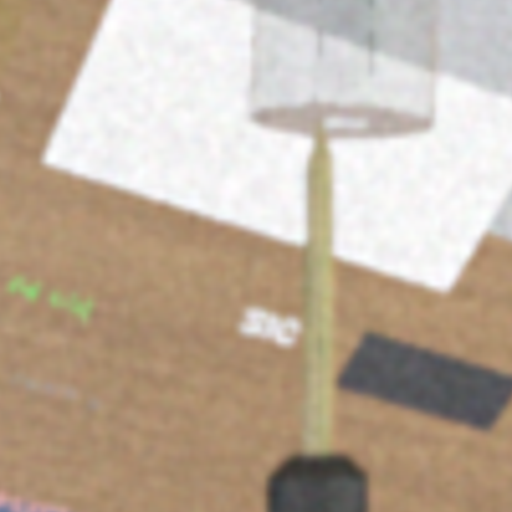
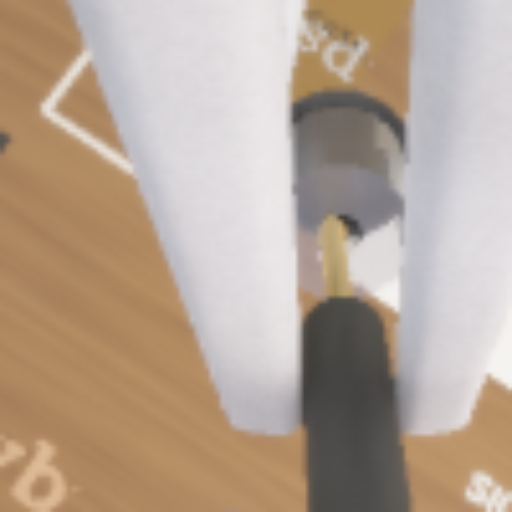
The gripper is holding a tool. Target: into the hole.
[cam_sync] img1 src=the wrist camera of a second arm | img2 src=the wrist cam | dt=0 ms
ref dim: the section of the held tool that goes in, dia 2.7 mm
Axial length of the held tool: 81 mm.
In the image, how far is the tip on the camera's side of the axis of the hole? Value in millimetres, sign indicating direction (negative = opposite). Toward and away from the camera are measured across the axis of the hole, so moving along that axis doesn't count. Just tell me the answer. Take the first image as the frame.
2.1
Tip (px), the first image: [321, 119]
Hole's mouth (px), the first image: [341, 122]
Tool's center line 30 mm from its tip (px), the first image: [318, 475]
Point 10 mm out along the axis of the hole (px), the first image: [336, 235]
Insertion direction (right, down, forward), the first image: [0.04, -0.97, 0.23]
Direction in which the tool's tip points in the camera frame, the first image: [0.00, -0.98, 0.22]
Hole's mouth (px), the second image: [341, 234]
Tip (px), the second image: [330, 214]
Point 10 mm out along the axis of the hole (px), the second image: [343, 270]
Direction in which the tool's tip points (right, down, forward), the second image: [-0.08, -0.53, 0.84]
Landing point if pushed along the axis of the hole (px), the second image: [330, 214]
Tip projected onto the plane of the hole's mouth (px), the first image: [321, 117]
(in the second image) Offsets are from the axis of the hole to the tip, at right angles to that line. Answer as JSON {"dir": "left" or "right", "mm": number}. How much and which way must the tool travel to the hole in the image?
{"dir": "right", "mm": 1.2}
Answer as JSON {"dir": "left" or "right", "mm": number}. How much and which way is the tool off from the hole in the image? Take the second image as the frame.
{"dir": "left", "mm": 1.2}
